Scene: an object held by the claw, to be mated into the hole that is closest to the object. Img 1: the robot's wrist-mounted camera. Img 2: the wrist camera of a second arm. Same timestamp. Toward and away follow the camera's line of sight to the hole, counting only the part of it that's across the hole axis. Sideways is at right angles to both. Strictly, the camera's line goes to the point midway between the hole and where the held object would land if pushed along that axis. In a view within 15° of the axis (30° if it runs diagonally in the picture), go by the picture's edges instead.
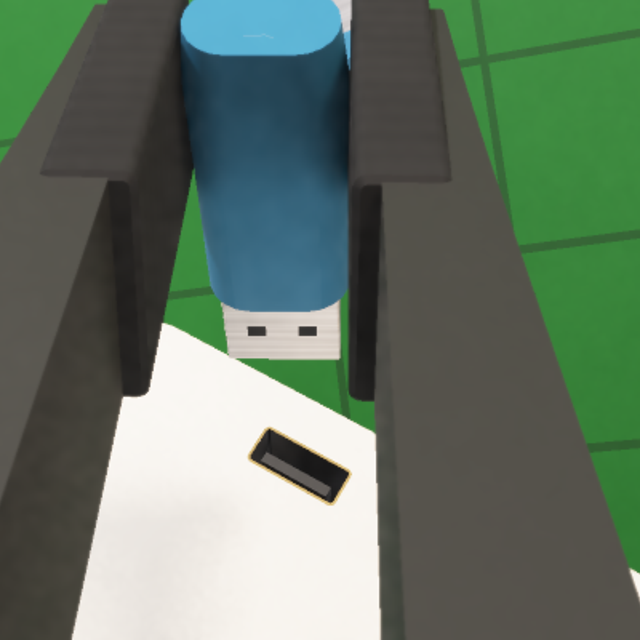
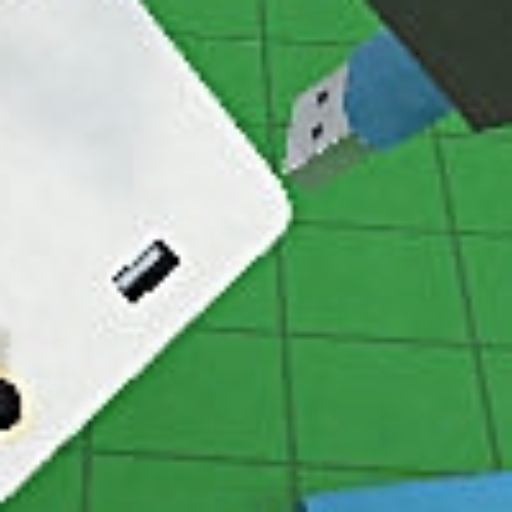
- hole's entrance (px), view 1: (299, 465)
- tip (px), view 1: (285, 341)
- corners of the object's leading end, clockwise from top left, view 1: (231, 323), (341, 323), (340, 360), (228, 359)
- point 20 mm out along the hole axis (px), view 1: (297, 388)
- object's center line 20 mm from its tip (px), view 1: (277, 231)
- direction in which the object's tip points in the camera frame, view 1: [0.02, 0.70, 0.71]
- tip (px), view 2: (301, 145)
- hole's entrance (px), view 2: (146, 271)
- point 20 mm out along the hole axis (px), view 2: (240, 209)
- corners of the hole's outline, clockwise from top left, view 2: (109, 279), (160, 234), (182, 262), (132, 308)
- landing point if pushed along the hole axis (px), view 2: (136, 257)
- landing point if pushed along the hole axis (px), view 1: (289, 480)
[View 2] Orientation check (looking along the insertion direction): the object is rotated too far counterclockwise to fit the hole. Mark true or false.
True
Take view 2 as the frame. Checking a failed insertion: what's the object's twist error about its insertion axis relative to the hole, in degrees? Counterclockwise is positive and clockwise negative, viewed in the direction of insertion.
29°
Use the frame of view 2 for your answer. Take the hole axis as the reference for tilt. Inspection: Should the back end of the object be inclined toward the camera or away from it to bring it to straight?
The back end should be inclined 2° toward the camera.
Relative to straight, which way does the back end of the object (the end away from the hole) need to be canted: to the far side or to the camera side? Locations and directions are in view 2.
Camera side
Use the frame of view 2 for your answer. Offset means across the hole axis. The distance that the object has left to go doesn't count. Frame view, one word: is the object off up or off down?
up
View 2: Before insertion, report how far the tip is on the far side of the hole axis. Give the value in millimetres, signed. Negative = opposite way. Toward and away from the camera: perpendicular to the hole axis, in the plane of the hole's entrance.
-0.2
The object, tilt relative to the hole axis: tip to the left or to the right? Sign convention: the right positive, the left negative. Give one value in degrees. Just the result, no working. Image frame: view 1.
1
